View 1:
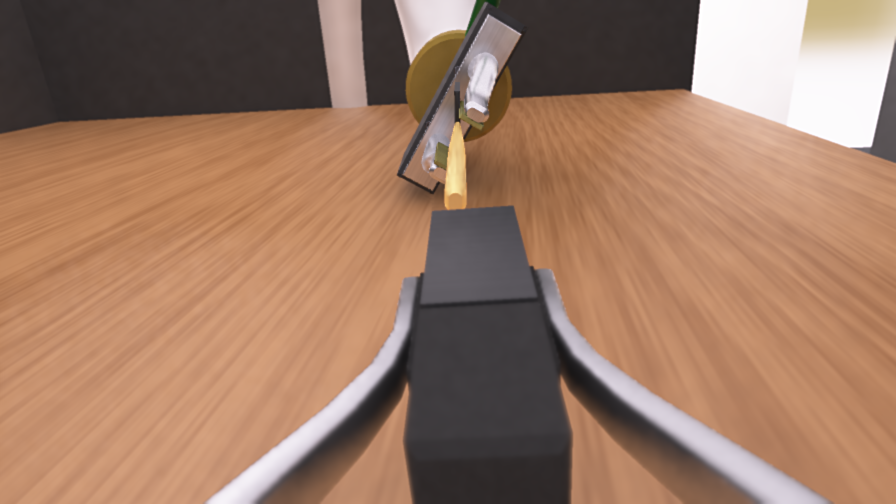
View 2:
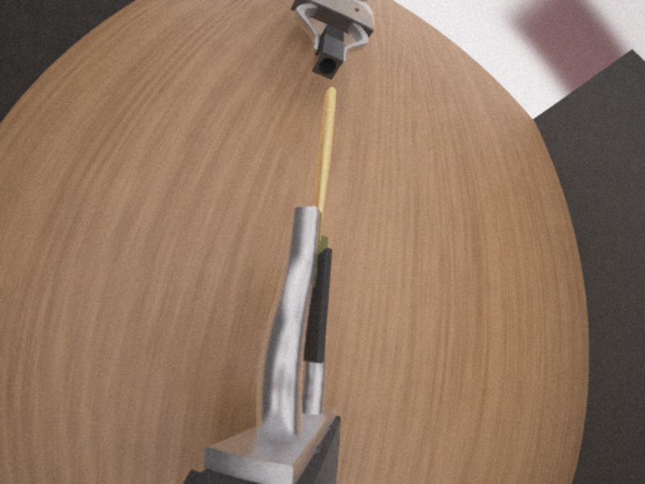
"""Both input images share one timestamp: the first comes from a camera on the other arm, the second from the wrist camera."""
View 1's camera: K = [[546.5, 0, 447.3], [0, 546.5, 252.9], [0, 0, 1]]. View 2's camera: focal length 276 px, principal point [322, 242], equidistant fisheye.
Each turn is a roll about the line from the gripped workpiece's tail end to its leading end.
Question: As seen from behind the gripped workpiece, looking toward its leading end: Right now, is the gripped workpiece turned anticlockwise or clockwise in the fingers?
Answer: Clockwise
